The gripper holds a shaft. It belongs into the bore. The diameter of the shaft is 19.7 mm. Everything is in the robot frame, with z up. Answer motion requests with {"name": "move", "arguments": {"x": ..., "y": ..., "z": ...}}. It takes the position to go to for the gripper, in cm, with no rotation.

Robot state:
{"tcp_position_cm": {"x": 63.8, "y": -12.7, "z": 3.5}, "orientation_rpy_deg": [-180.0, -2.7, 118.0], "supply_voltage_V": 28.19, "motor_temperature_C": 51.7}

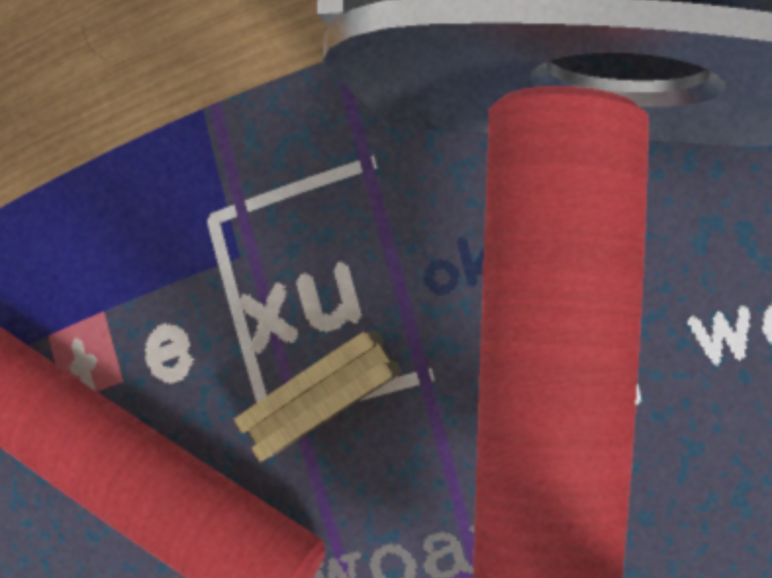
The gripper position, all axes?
{"x": 63.8, "y": -12.7, "z": 3.5}
